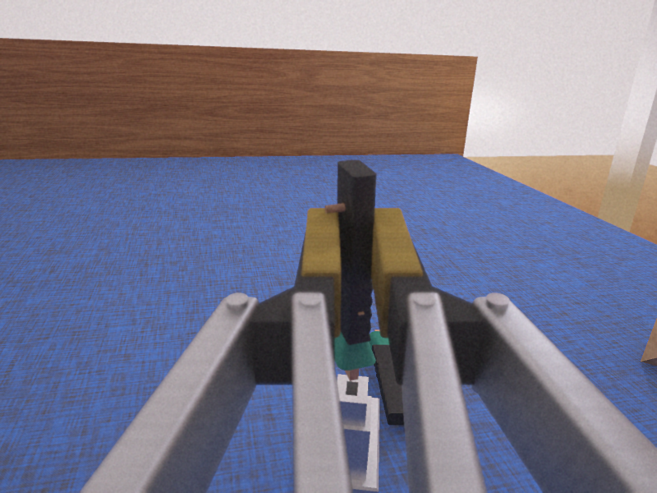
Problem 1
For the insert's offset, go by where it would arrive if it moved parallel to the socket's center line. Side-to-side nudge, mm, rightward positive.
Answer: 0.8 mm

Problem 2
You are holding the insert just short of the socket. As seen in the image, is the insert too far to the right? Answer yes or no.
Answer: No

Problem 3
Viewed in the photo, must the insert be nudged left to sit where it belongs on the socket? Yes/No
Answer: No

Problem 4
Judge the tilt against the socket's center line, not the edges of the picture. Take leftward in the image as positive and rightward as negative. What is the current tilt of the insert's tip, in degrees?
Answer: -2°

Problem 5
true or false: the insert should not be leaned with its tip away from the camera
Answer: true

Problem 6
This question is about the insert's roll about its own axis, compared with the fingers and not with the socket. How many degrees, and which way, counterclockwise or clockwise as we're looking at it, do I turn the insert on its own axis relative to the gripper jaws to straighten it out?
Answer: 17 degrees clockwise

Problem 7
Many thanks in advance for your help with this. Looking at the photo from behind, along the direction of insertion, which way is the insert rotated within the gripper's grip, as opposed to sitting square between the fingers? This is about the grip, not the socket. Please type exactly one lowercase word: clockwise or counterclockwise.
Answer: counterclockwise

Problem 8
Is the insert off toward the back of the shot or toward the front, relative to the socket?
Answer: Toward the front

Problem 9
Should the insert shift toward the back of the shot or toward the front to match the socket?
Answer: Toward the back

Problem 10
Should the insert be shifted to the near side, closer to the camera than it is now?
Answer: No

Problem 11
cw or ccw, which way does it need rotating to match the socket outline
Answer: cw

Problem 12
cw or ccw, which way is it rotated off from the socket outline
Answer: ccw

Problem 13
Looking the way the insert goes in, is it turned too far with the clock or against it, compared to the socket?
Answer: Against it
